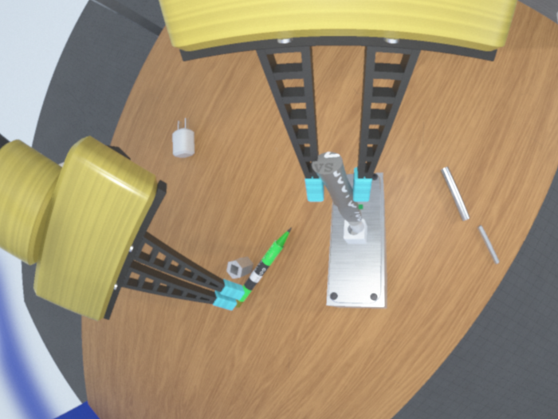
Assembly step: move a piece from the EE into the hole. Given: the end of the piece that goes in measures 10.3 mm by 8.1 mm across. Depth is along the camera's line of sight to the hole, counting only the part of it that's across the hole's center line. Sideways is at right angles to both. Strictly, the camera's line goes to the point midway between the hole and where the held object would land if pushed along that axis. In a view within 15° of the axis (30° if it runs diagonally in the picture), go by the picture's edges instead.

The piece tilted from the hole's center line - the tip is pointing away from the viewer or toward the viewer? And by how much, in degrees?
0 deg

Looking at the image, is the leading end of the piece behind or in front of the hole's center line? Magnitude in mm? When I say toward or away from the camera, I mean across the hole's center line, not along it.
in front, 2.5 mm

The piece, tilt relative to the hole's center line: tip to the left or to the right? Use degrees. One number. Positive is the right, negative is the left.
0

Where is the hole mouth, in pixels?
[354, 228]

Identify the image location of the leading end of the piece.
[357, 226]

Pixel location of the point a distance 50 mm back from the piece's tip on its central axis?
[345, 201]

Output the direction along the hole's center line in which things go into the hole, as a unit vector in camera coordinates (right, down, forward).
[0.23, 0.37, 0.90]

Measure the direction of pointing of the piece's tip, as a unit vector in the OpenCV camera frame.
[0.23, 0.38, 0.90]

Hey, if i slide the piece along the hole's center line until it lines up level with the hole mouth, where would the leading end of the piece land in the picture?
[359, 229]

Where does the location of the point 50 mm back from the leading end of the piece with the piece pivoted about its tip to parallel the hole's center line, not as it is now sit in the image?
[345, 201]

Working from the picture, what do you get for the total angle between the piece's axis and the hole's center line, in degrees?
0 deg
